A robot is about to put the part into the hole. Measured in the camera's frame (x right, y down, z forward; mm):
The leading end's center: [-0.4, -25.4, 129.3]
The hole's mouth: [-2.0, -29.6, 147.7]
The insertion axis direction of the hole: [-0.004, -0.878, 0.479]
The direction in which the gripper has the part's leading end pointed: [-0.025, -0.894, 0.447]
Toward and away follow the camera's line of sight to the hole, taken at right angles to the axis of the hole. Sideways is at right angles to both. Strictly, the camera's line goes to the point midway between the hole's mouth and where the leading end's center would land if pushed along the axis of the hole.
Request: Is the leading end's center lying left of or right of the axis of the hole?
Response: Right
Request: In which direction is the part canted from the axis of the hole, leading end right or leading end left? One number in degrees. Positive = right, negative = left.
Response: -1
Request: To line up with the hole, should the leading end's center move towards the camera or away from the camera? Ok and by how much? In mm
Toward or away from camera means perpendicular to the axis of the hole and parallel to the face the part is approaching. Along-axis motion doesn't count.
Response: Away, 14 mm
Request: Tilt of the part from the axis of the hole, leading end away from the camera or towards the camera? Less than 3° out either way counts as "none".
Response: none
